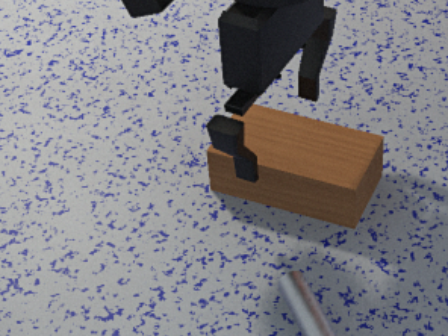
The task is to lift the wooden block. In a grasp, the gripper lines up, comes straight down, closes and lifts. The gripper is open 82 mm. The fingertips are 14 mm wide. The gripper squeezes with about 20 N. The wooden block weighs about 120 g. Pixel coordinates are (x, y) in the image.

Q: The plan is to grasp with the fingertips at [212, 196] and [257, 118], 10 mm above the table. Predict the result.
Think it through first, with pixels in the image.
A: Way in: clear.
The fingers overlap it by 24 mm from their tips.
Width at the pads: 54 mm
Once gripped, the pads press on it head-on.
Weight: about 120 g
Center of mass: [296, 163], 46 mm horizontally from the middle of where it's gripped
The pads can hold that.
Answer: It's held firmly, and lifts cleanly.
